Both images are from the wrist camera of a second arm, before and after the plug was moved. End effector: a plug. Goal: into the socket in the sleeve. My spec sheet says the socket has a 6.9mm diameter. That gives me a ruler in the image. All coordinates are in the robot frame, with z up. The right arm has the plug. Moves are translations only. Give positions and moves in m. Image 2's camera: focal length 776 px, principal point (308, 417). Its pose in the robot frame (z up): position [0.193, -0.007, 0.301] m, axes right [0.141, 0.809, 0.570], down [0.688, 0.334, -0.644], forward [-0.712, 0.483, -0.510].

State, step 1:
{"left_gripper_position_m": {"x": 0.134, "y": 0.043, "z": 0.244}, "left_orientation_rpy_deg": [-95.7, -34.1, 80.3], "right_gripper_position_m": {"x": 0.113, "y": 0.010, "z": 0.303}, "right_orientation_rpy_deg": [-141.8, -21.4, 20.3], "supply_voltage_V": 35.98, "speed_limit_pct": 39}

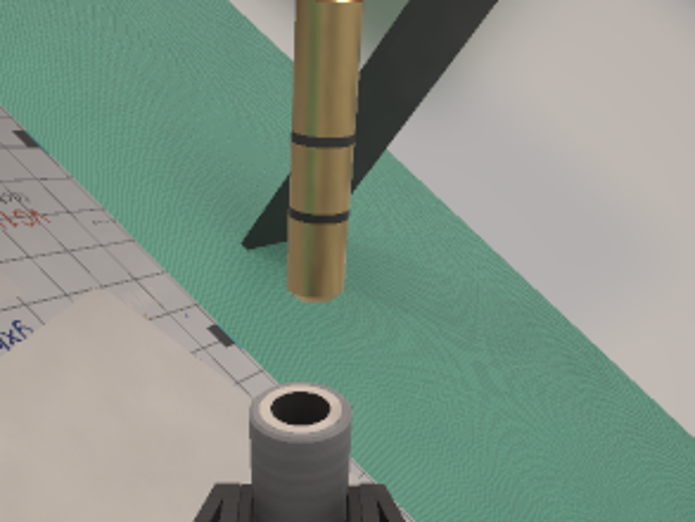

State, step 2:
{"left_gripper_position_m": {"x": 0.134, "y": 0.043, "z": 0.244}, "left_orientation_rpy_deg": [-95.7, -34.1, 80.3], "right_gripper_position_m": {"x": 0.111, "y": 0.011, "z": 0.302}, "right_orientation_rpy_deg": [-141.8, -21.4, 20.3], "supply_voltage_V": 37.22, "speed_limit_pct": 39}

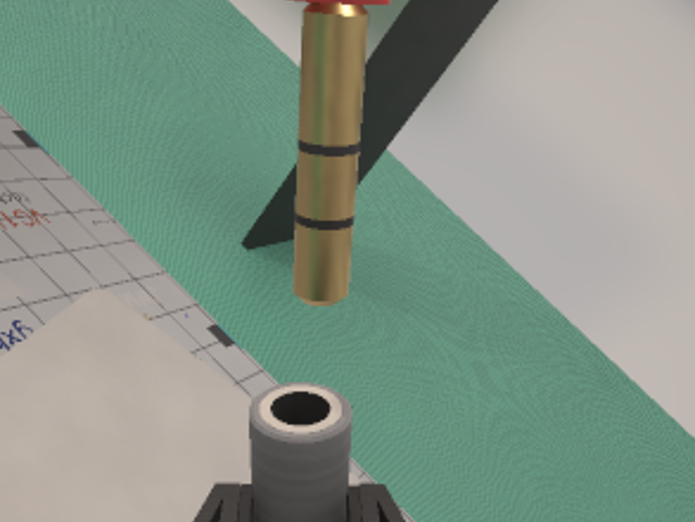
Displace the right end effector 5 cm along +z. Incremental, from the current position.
{"x": 0.000, "y": 0.000, "z": 0.050}
